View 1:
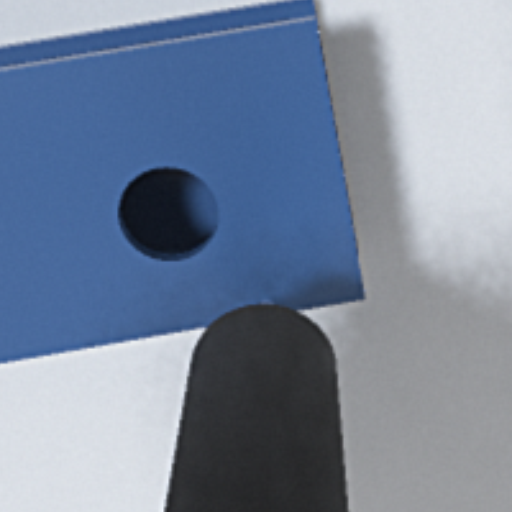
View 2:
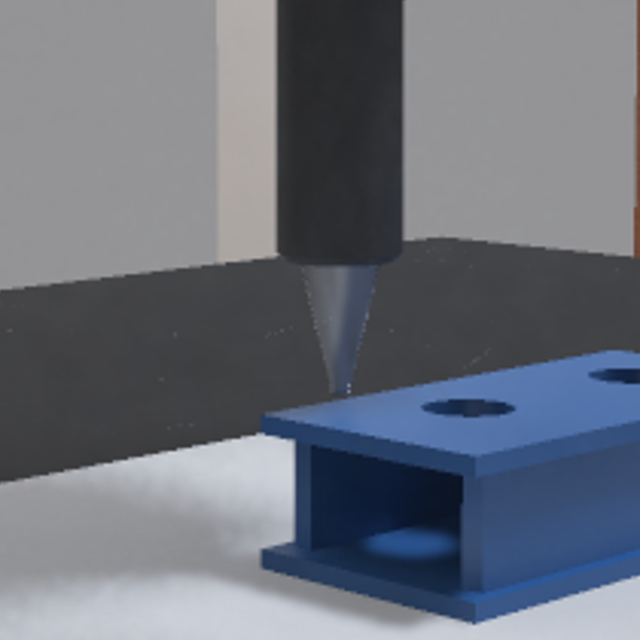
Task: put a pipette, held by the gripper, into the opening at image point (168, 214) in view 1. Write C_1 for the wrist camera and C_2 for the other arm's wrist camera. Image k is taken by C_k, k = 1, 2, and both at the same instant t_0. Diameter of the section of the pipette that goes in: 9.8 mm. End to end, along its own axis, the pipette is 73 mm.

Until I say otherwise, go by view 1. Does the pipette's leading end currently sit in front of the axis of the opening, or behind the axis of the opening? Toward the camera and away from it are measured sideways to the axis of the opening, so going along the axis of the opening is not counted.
Behind
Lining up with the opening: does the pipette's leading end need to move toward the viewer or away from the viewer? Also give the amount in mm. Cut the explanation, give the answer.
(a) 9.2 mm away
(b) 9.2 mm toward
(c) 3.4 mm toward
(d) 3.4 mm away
b
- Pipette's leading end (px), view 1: [266, 308]
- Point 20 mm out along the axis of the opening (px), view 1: [150, 277]
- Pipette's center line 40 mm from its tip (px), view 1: [258, 483]
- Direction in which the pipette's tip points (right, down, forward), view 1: [-0.11, -0.34, 0.93]
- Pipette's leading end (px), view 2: [339, 392]
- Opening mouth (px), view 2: [468, 407]
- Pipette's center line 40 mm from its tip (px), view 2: [340, 61]
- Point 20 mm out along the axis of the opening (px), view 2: [469, 242]
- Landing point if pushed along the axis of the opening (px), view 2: [339, 403]
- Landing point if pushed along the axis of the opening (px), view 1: [266, 304]
